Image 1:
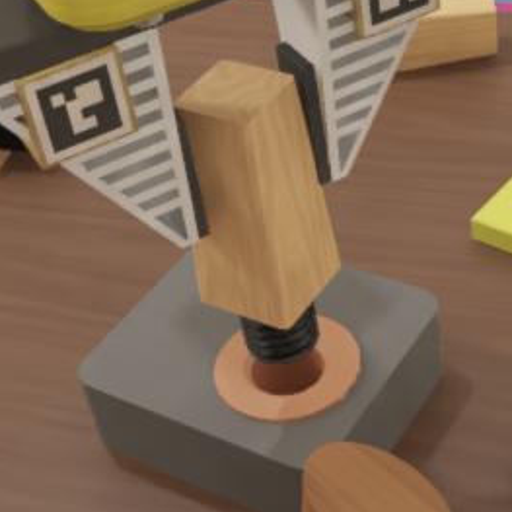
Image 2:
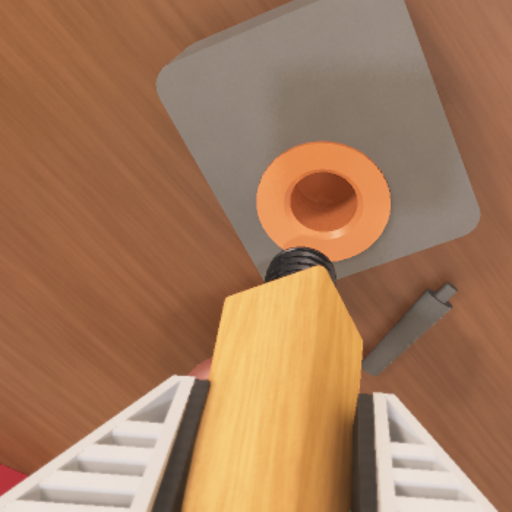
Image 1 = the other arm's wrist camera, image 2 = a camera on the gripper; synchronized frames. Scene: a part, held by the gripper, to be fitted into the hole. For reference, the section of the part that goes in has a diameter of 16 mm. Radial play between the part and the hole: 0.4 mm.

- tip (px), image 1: [282, 339]
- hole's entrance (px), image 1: [286, 363]
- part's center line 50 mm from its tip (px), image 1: [244, 147]
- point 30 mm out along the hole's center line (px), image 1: [267, 263]
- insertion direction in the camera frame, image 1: [0.11, 0.77, 0.63]
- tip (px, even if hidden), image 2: [301, 274]
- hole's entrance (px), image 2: [323, 205]
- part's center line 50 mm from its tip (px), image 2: [273, 477]
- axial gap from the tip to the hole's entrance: 17 mm
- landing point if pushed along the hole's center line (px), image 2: [307, 235]
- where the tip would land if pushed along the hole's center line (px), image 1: [293, 394]

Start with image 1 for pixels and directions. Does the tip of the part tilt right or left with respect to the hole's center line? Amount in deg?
0 degrees

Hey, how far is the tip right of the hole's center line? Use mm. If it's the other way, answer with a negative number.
0

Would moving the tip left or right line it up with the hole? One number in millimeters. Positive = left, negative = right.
0

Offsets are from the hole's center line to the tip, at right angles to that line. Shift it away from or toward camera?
Away

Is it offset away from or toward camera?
Toward

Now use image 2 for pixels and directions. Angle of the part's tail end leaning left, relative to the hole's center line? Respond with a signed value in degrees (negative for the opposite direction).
0
